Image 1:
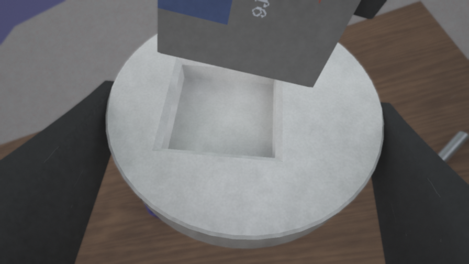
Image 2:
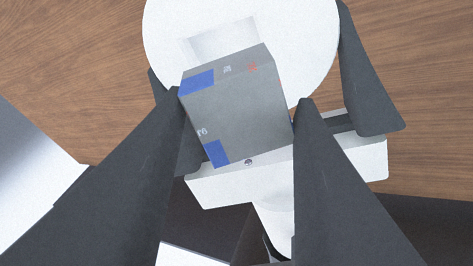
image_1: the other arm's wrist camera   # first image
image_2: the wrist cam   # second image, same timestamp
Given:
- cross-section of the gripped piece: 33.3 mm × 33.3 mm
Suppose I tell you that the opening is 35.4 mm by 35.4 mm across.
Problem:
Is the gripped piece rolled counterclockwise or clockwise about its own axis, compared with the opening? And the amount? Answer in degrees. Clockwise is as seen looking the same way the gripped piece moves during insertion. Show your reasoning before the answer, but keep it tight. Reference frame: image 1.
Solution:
Across its leading end, its midline runs from (178, 16) to (303, 46)
Matched to the opening, that would run from (177, 17) to (303, 46)
So it's rolled about 1° clockwise
=> Clockwise, 1°
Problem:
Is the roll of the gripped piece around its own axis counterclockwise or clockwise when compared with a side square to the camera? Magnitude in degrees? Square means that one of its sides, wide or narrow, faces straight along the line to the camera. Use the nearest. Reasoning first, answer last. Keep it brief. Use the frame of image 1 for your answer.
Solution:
Across its leading end, its midline runs from (178, 16) to (303, 46)
Square to the camera, that would run from (179, 14) to (303, 48)
So it's rolled about 3° counterclockwise
=> Counterclockwise, 3°
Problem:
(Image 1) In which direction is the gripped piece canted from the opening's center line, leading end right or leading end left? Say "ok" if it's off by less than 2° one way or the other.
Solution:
Left
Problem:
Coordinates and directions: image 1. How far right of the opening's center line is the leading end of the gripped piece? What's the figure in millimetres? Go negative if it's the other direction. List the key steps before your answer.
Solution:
Leading end at (242, 31), opening at (223, 103)
Gap along the axis ≈ 28.8 mm
Pushed straight in, it lands at (238, 101)
Its miss has a component of 14.7 px right
Scale that way ≈ 2.98 px/mm
Offset = 14.7 / 2.98 = 4.9 mm
=> 4.9
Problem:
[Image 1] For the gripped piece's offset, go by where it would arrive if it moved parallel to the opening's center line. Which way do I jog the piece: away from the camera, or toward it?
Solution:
toward
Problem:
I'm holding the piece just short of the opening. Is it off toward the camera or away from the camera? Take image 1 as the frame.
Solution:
It's off away from the camera.
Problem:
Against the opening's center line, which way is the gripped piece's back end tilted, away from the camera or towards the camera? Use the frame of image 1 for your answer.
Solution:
Away
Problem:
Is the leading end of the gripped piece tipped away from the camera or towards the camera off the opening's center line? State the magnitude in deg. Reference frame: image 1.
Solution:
Towards, 10°
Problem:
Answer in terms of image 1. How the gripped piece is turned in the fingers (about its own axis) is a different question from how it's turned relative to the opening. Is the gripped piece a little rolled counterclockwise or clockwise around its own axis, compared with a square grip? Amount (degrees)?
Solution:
Counterclockwise, 23°
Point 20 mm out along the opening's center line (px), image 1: (222, 59)
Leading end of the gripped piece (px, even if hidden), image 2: (236, 93)
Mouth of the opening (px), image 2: (229, 62)
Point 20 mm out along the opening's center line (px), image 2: (227, 86)
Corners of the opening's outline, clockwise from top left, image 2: (181, 41), (252, 17), (273, 80), (211, 97)
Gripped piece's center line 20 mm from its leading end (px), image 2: (240, 115)
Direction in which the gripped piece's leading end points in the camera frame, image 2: [-0.08, -0.53, 0.85]
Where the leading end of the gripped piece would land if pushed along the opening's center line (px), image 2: (237, 57)
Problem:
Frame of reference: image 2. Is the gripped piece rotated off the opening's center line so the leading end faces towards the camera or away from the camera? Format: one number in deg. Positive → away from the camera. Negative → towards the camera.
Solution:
14
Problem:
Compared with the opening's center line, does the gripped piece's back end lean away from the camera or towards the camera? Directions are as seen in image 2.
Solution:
Towards
